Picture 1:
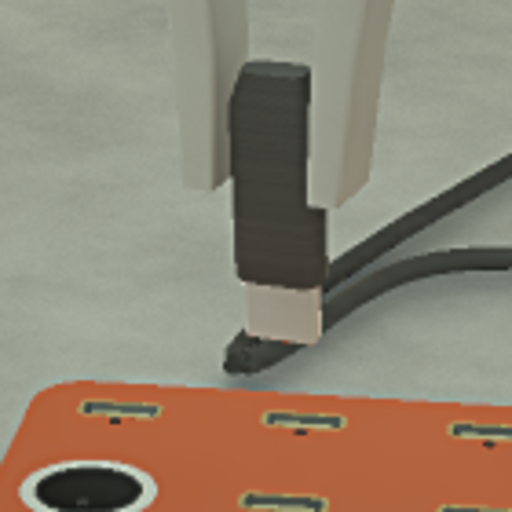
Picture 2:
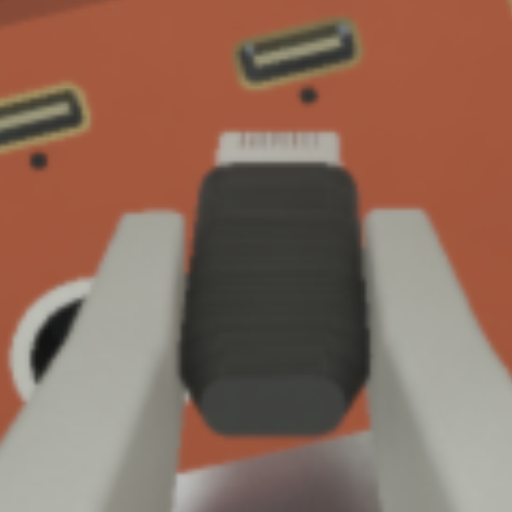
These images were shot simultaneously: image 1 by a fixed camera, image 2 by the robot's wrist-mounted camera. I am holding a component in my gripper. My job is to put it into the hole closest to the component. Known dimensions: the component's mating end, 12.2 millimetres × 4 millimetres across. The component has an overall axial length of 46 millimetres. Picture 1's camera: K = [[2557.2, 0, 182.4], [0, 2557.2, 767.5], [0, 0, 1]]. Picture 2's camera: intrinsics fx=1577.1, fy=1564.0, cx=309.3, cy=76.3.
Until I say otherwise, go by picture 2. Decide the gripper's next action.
Swing the component's rear end 6° toward the camera, pivoting on its leading end. Roll it 14° counterclockwise, as seen from its rear end. Move the component 2.3 mm right and 5.1 mm toward the camera. Then guide it straight in.
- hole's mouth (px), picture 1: [303, 420]
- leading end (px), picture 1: [283, 335]
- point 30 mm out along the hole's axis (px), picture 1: [308, 251]
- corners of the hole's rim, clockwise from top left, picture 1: [268, 412], [342, 417], [340, 428], [264, 424]
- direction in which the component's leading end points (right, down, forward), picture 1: [0.05, 0.80, 0.60]
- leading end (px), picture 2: [279, 148]
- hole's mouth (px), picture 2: [297, 53]
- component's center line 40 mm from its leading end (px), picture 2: [274, 366]
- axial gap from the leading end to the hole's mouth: 17.1 mm
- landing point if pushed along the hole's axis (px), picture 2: [278, 97]
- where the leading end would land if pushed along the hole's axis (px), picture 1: [281, 430]
